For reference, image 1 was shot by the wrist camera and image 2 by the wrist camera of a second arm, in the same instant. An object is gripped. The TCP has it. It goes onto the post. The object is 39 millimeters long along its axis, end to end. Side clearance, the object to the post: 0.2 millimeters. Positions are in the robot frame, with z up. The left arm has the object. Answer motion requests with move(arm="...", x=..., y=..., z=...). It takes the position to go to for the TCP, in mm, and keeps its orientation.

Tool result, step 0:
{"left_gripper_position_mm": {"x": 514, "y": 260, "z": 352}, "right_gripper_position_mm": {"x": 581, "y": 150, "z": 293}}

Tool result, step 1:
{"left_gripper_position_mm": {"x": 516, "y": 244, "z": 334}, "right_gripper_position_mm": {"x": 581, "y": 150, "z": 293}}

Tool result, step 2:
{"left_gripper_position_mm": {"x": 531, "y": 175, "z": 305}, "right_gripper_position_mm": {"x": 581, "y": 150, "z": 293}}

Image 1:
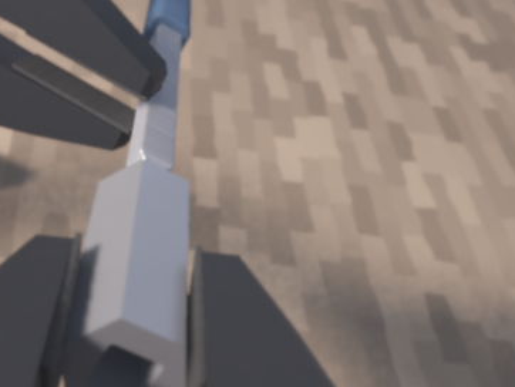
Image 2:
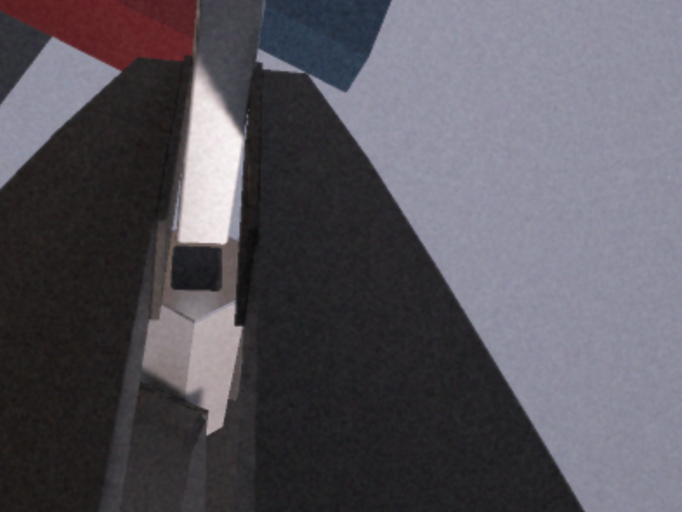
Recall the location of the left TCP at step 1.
{"x": 516, "y": 244, "z": 334}
